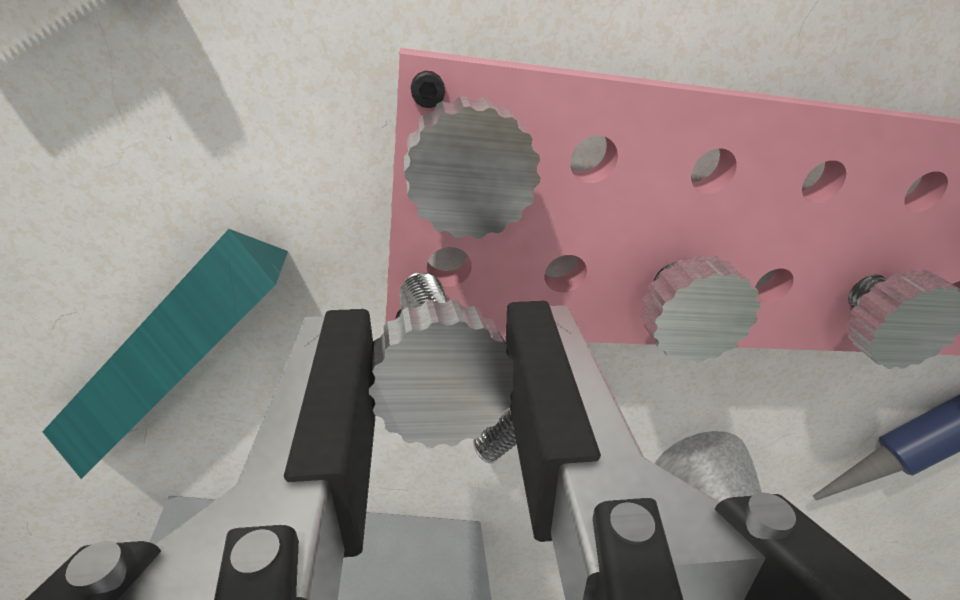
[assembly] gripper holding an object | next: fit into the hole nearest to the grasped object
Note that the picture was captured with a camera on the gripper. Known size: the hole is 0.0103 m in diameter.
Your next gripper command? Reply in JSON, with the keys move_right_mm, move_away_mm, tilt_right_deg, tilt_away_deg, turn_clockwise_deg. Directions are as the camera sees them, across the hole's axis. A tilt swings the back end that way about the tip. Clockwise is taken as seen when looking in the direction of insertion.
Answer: {"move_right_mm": 6.9, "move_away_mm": -3.4, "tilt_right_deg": -5, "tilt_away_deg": 8, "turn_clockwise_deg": 0}
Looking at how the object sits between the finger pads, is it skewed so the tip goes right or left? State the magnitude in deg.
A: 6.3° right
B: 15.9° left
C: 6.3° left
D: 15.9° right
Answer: C
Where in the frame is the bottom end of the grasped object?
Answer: [421, 291]
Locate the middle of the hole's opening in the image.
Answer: [449, 267]
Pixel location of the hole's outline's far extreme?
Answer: [451, 286]
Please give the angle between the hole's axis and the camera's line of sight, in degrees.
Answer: 29.4°
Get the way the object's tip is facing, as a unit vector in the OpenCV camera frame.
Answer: [-0.20, -0.41, 0.89]
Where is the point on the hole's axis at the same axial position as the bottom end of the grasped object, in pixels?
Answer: [450, 275]
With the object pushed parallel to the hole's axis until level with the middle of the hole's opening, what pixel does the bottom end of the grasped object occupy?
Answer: [420, 283]
